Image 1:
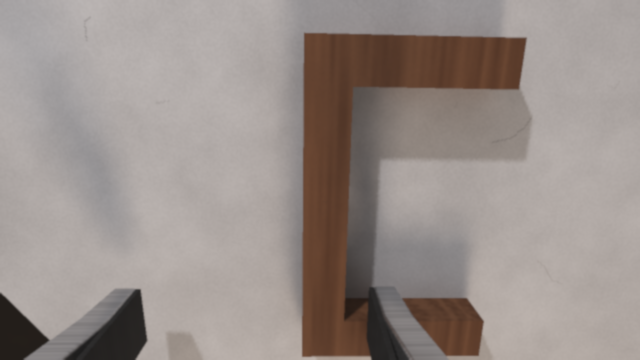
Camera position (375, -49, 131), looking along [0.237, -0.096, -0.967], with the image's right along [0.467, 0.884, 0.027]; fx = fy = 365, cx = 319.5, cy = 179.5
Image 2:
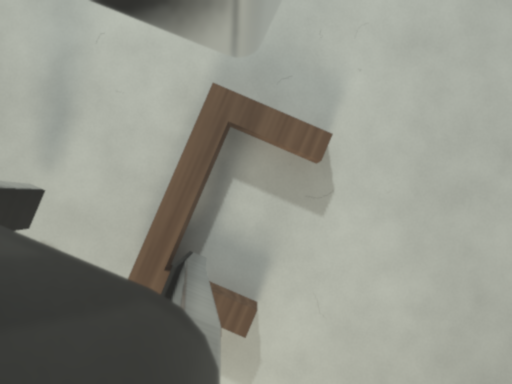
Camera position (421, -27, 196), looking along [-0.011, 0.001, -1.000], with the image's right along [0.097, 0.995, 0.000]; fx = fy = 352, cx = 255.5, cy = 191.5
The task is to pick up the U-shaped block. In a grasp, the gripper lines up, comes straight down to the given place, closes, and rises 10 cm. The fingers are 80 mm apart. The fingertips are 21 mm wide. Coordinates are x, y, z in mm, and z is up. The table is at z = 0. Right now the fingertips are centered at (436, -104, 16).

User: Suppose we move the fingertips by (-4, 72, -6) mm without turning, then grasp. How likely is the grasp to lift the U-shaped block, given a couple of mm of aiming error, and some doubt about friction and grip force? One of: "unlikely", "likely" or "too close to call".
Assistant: unlikely
